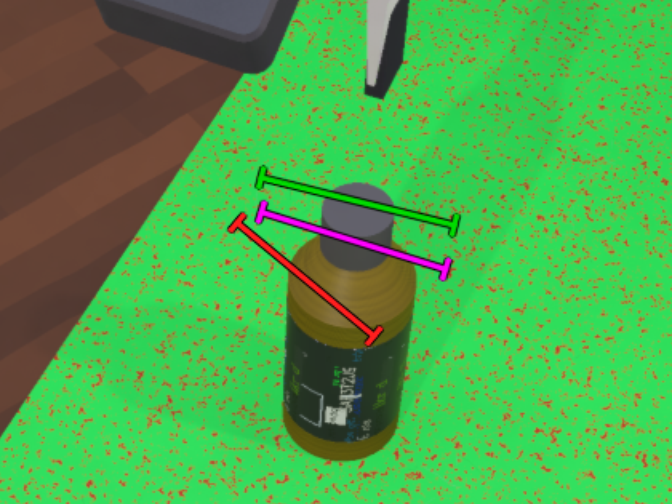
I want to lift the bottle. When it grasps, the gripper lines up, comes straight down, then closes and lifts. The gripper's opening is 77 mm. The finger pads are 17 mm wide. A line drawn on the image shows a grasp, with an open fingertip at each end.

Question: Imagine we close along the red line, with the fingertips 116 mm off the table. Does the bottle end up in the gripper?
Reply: No
